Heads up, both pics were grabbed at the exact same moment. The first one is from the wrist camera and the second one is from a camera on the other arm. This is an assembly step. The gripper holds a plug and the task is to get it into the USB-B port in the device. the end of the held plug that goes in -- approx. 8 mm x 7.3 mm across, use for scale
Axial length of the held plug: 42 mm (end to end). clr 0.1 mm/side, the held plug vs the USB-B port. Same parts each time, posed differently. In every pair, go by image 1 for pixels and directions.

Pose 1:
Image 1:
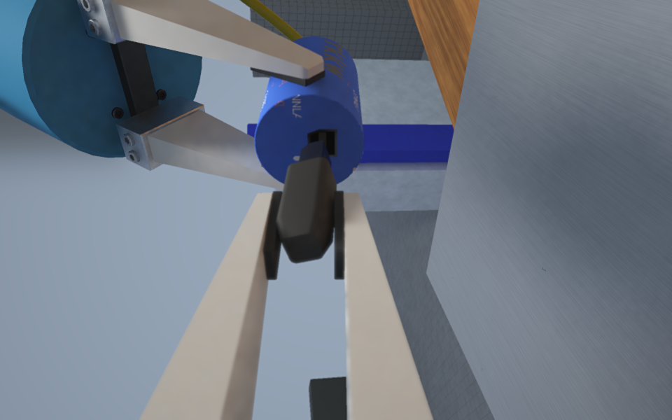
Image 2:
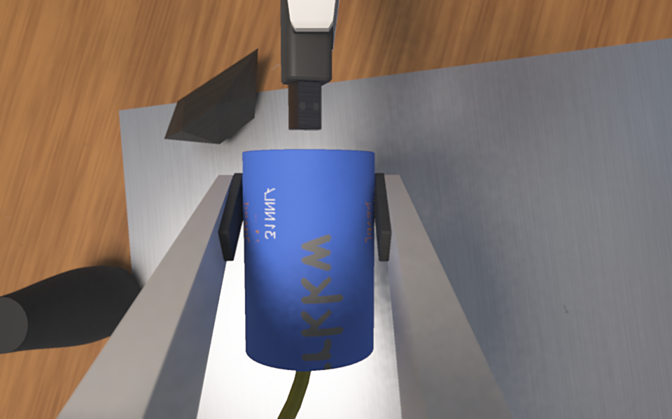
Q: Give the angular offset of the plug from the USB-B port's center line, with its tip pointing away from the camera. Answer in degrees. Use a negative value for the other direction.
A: 0
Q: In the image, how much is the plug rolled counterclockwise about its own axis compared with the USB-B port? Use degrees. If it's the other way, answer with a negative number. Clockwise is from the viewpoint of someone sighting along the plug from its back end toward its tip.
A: 17
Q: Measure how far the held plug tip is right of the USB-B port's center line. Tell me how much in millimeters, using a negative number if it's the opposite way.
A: -1.9

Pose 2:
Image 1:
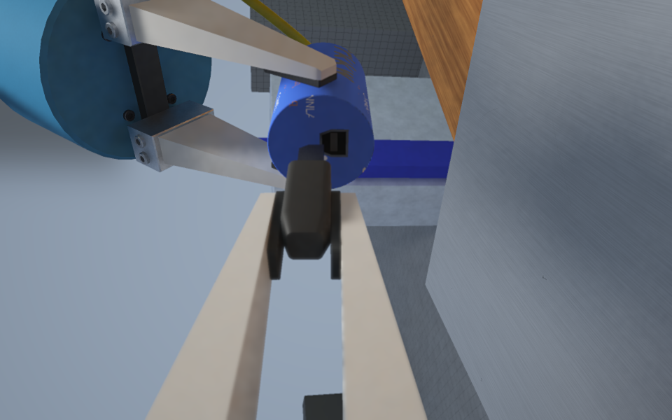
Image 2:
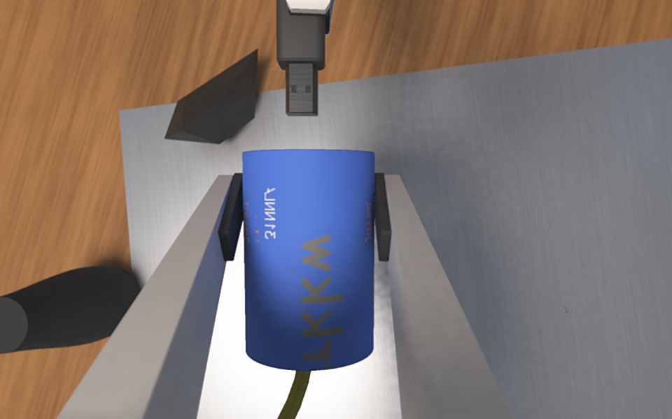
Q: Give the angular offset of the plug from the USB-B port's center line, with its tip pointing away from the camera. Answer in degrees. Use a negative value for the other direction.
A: 0
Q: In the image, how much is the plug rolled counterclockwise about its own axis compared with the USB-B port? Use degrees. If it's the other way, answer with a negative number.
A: 1
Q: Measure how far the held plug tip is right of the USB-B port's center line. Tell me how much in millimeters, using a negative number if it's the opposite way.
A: -6.6

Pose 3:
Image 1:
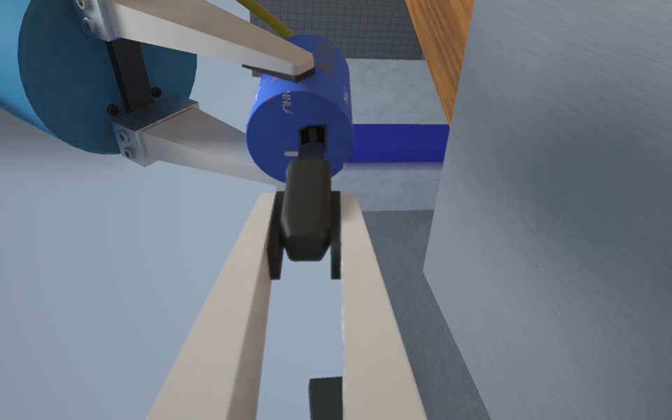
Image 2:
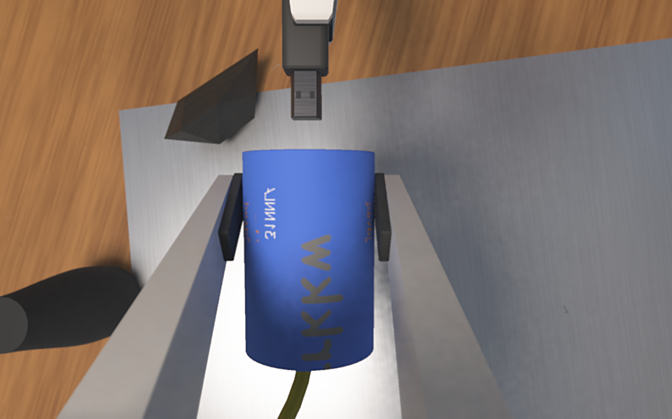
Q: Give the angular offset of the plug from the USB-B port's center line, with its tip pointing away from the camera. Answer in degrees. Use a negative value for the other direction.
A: 0
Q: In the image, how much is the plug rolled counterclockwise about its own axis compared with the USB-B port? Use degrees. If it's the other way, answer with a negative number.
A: 0
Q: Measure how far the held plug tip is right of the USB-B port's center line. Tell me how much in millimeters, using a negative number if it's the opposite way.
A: 0.0

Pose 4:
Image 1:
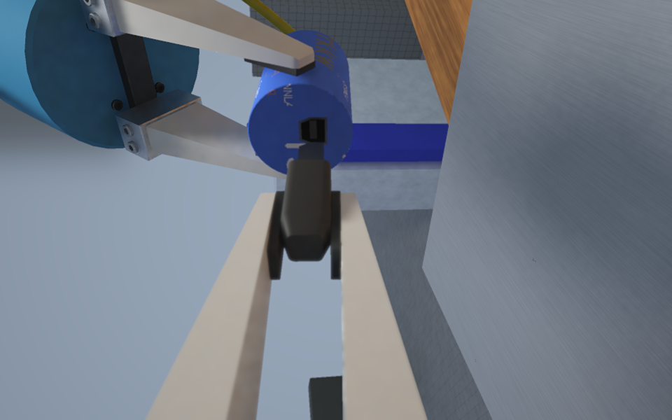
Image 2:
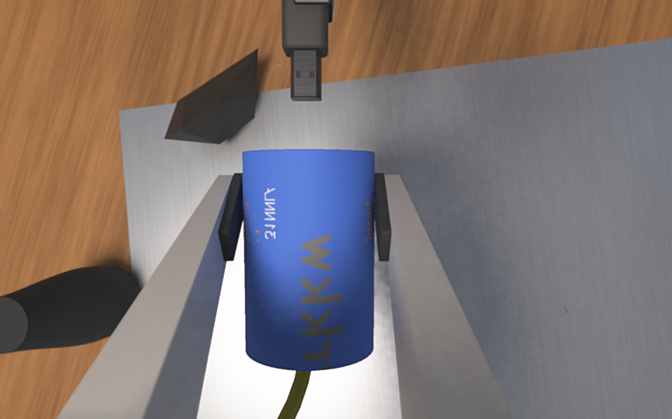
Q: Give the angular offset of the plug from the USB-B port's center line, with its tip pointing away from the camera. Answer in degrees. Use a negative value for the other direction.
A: 0
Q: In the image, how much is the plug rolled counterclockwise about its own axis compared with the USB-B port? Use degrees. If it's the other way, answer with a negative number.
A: 0
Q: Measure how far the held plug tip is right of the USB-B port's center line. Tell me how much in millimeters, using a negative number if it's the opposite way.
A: 0.1
